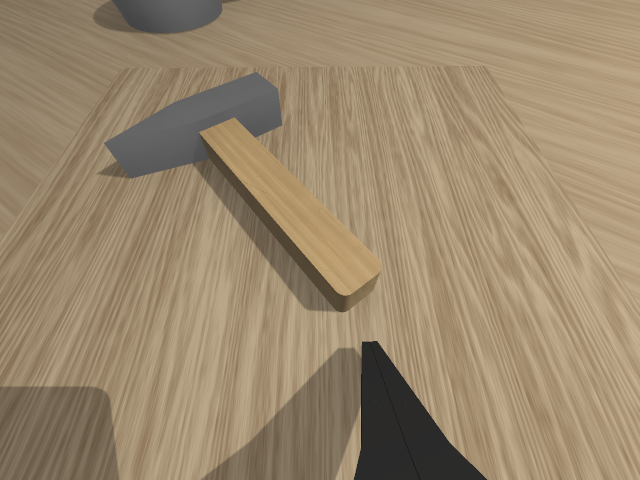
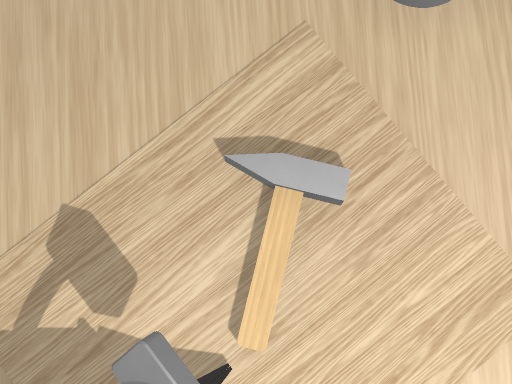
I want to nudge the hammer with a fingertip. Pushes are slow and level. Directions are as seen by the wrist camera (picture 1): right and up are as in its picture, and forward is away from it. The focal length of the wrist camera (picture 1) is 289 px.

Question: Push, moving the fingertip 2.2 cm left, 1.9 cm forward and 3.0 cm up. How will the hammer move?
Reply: It slides along with almost no turn.
